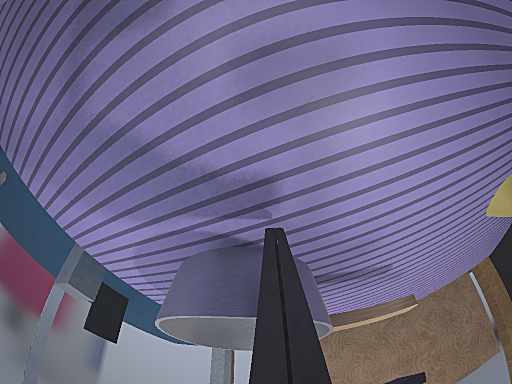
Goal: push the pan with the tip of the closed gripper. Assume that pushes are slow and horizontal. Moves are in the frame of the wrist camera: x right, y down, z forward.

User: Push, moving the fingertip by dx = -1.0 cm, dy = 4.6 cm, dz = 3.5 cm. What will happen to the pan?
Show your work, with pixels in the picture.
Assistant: The push goes from (273, 230) to (258, 273).
In the picture, it goes mostly down.
The center of mass is at (250, 304). Projected to the push's height, it's at (250, 294).
The push's line passes through the center of mass.
Pushing down, through the center of mass, slides it with almost no turn.
Answer: It slides along with almost no turn.

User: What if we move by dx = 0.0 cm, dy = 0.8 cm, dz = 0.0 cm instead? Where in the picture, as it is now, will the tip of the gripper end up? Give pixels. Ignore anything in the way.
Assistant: (273, 242)

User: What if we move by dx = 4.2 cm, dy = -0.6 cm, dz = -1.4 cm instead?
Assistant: (342, 221)
